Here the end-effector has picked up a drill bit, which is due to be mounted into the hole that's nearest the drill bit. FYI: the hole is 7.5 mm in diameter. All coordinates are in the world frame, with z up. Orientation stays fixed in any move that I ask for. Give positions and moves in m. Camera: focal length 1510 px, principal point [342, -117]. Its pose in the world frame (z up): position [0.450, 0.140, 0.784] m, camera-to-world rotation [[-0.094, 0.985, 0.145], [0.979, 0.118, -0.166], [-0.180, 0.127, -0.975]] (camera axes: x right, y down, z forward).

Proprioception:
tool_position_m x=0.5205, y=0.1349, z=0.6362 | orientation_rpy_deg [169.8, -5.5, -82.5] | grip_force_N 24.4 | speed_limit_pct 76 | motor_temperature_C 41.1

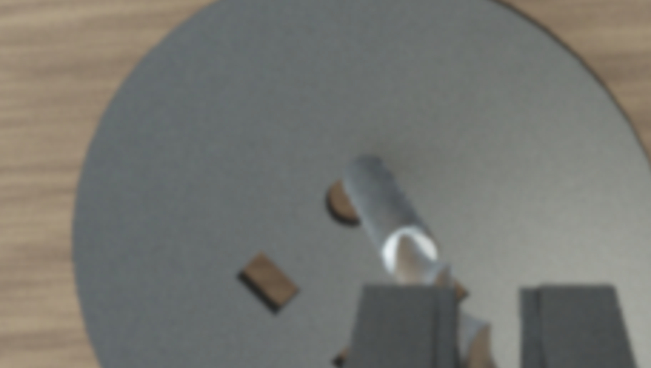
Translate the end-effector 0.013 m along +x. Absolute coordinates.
x=0.5335, y=0.1349, z=0.6362
